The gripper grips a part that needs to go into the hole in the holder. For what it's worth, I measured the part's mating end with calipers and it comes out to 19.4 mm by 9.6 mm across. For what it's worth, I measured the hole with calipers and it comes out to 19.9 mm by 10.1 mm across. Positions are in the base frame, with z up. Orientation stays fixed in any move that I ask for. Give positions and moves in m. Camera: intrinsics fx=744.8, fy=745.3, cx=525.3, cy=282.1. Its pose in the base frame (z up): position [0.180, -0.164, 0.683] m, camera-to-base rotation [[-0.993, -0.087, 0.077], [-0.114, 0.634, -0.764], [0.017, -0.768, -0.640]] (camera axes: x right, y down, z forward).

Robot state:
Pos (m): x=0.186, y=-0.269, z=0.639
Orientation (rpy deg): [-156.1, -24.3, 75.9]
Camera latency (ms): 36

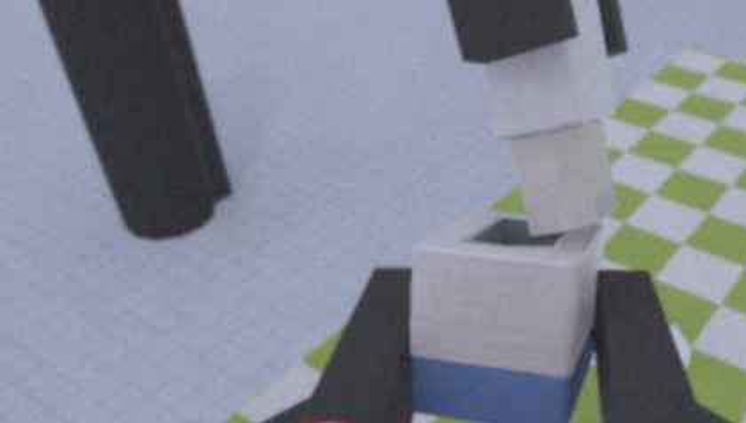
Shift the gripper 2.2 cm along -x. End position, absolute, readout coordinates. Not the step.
x=0.164, y=-0.269, z=0.639
